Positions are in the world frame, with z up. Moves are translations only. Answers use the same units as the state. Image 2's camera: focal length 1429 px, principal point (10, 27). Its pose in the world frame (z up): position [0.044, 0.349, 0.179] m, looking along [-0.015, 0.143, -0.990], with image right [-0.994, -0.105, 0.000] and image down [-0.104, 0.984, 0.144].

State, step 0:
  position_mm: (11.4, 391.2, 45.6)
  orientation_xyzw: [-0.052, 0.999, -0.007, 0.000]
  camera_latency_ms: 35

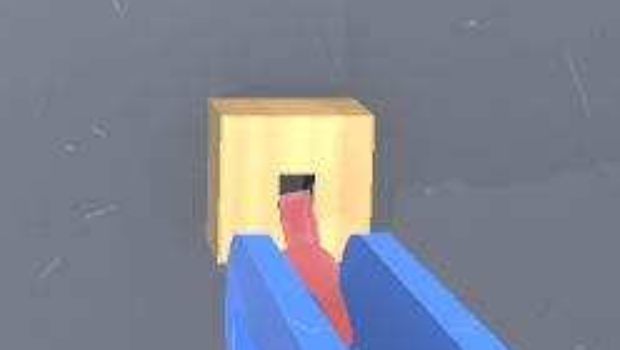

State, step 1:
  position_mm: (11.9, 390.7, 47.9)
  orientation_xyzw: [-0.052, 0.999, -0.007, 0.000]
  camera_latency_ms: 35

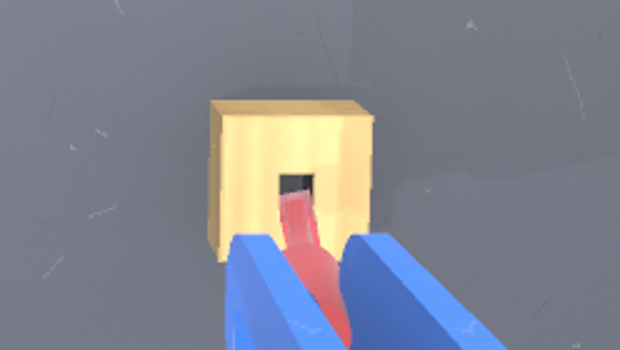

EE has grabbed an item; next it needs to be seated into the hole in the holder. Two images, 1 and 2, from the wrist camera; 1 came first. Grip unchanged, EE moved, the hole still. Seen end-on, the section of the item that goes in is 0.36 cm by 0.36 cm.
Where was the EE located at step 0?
(11.4, 391.2, 45.6)
